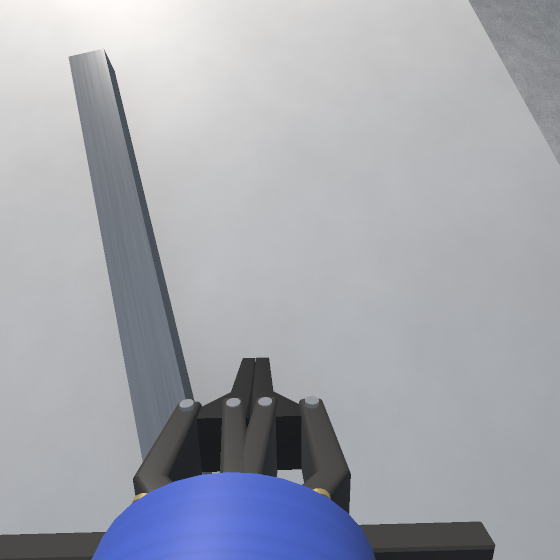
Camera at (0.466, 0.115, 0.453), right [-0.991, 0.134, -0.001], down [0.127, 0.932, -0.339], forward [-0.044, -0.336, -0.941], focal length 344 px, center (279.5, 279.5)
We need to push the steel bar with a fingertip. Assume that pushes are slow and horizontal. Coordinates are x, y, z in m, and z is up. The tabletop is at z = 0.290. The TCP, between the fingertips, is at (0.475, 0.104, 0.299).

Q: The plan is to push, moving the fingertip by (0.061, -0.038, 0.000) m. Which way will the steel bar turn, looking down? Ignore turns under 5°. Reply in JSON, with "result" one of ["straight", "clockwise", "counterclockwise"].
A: {"result": "clockwise"}

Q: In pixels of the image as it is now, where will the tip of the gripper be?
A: (115, 312)

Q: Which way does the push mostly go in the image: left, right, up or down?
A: left
